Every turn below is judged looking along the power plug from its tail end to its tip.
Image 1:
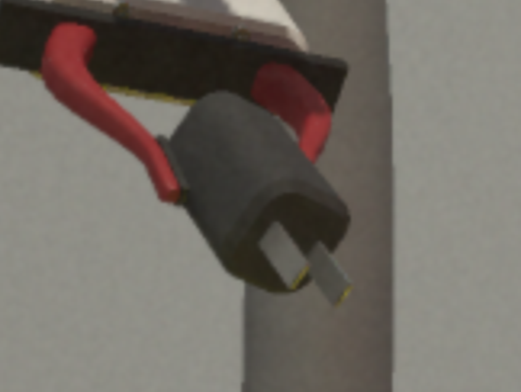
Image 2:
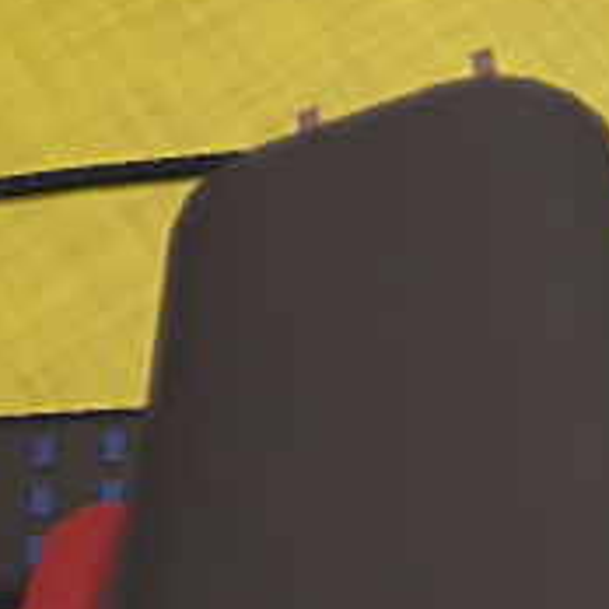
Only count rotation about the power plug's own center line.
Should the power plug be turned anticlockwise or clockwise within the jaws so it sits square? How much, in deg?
18 degrees clockwise

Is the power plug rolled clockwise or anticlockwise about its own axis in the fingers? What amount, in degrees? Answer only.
18 degrees anticlockwise
